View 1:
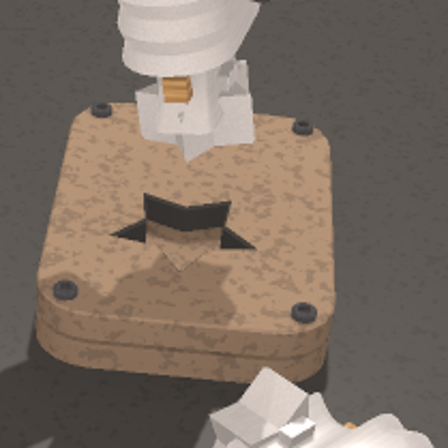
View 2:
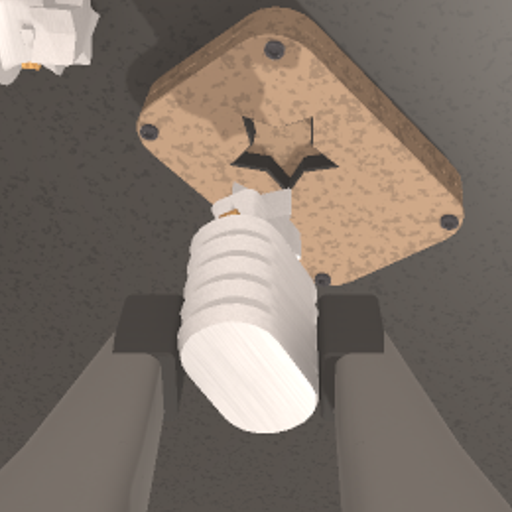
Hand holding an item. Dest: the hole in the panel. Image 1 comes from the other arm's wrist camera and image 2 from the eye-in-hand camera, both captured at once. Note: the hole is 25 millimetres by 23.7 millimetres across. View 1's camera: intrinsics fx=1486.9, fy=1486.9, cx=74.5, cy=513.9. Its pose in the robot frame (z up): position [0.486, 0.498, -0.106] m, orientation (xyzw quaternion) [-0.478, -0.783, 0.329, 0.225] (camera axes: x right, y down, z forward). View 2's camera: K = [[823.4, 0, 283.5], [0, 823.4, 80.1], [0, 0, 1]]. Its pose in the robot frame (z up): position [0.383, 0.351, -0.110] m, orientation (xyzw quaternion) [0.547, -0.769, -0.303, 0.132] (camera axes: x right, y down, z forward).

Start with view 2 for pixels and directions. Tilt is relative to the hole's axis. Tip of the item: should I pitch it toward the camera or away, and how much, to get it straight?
Toward, 9.3°
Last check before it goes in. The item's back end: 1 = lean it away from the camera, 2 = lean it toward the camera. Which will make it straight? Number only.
1
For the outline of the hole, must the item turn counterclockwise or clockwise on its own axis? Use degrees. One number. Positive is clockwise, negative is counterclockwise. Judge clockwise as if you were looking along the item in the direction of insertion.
-13.2
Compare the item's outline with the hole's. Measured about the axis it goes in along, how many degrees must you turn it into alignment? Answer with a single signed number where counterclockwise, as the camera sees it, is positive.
+13.2 degrees
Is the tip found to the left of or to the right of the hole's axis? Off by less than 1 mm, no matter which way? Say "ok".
Left
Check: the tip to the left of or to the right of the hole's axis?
Left
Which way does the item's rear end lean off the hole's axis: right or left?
Right
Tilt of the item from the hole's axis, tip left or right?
Left
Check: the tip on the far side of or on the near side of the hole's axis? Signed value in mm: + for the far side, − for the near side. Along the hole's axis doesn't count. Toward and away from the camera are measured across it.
-0.4
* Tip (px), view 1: [203, 131]
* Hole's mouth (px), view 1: [184, 229]
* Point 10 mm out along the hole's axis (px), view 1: [189, 180]
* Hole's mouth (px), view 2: [282, 152]
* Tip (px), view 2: [257, 214]
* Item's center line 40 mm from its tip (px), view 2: [250, 360]
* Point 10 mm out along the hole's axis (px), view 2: [276, 182]
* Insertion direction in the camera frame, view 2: [0.13, -0.61, 0.78]
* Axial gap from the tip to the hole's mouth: 20.9 mm
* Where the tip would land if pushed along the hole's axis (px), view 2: [270, 149]
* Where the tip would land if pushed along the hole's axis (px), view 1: [191, 236]
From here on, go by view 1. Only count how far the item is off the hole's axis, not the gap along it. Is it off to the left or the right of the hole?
right
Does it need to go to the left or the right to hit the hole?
left
